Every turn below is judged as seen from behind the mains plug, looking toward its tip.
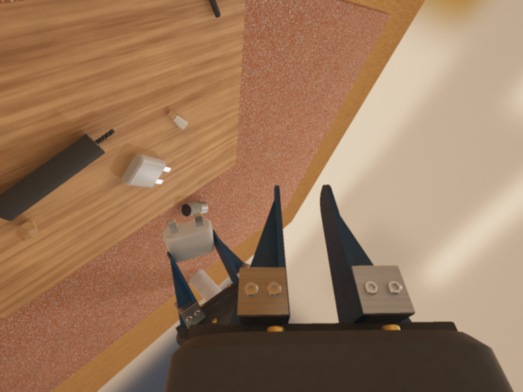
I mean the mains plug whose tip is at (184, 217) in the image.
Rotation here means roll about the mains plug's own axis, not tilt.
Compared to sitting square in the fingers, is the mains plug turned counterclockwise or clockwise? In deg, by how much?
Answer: 18° counterclockwise

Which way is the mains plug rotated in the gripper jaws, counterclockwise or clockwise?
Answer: Counterclockwise

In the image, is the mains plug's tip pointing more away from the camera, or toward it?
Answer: Toward
